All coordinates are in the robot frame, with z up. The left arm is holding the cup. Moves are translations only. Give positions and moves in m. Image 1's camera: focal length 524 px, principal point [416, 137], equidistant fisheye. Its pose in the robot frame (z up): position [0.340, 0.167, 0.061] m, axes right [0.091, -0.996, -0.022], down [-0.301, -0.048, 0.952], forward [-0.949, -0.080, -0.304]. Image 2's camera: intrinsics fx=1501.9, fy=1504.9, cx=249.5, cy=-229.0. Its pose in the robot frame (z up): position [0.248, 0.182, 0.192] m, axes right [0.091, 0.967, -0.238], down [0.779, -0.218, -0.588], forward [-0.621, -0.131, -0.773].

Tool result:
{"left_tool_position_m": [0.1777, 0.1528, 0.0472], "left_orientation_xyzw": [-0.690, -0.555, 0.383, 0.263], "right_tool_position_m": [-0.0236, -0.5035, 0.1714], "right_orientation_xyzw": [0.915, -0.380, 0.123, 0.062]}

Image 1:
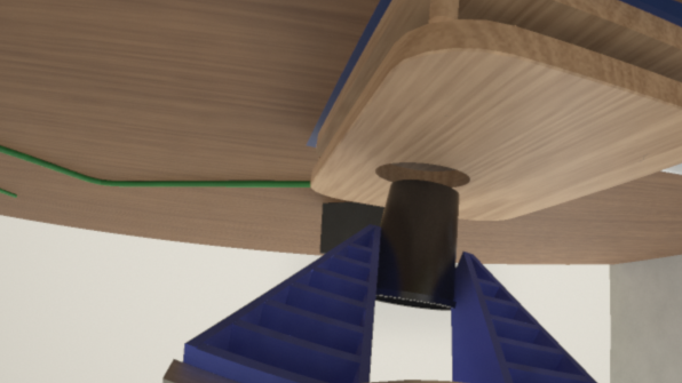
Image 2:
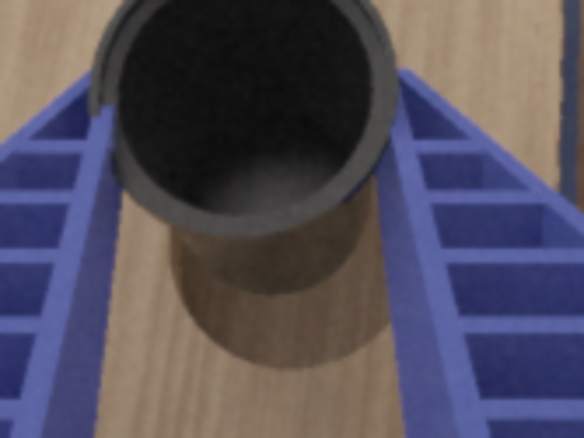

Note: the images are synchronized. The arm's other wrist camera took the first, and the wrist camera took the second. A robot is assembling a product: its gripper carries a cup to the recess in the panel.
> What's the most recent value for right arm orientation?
[0.915, -0.380, 0.123, 0.062]
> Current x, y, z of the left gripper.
[0.1777, 0.1528, 0.0472]
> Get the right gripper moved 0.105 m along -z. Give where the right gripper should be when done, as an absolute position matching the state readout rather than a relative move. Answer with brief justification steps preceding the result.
Now at [-0.0236, -0.5035, 0.1714]
Move by [0.0000, 0.0000, -0.1050]
x: -0.0236 + 0.0000 = -0.0236
y: -0.5035 + 0.0000 = -0.5035
z: 0.1714 - 0.1050 = 0.0664
Answer: [-0.0236, -0.5035, 0.0664]
